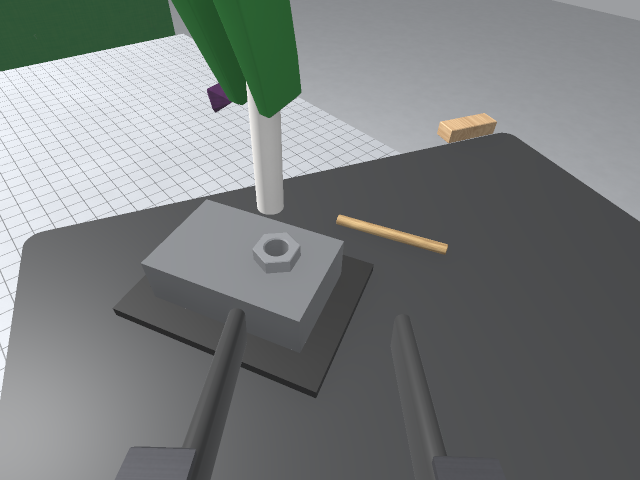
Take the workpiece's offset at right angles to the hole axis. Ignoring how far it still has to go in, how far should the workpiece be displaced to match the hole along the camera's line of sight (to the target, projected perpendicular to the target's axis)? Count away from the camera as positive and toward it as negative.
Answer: +3.6 mm
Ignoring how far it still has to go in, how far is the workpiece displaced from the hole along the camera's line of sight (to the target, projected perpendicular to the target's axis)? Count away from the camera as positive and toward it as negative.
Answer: -3.6 mm
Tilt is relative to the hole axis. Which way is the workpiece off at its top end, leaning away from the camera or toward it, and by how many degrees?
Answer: Away from the camera, 1.9°
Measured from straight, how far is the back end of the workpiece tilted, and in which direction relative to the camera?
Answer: 1.9°, away from the camera
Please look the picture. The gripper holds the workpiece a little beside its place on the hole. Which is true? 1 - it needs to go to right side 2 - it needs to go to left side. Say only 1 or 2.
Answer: 1
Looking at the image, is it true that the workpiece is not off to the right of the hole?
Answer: Yes
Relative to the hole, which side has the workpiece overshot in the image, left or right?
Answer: Left
